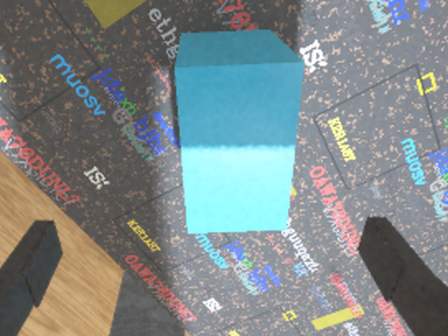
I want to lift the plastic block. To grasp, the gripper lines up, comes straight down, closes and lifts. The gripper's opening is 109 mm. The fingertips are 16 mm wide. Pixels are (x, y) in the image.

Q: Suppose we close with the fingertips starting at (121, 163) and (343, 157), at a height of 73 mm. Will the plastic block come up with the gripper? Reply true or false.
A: true
